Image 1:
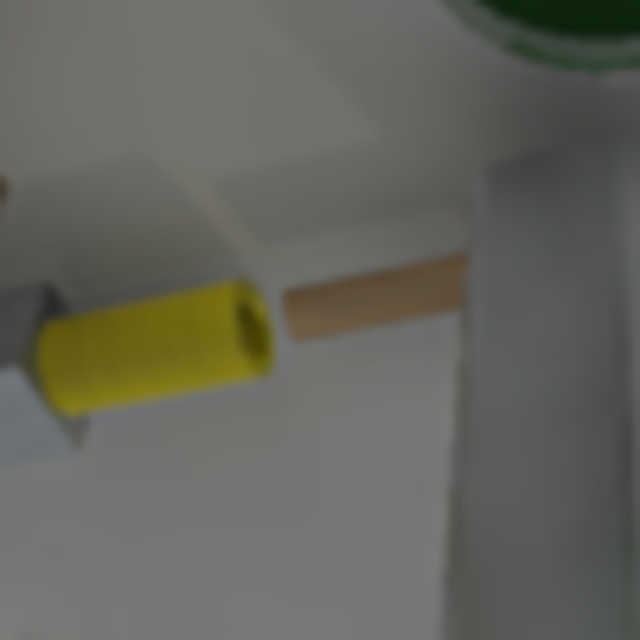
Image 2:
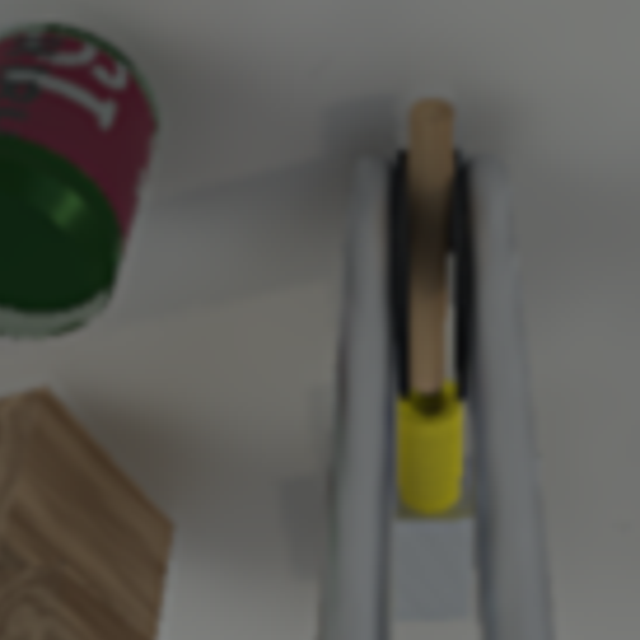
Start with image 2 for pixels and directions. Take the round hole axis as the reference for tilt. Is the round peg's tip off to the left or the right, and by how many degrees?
The left, 2°
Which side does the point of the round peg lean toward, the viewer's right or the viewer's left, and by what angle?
The viewer's left, 2°
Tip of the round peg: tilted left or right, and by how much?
Left by 2°
